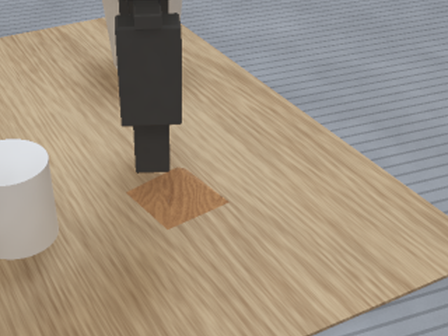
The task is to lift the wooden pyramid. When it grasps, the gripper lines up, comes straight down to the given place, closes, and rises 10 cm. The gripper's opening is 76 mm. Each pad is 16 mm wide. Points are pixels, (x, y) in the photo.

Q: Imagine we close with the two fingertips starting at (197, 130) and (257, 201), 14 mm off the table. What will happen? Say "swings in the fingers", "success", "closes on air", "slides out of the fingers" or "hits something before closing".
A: closes on air
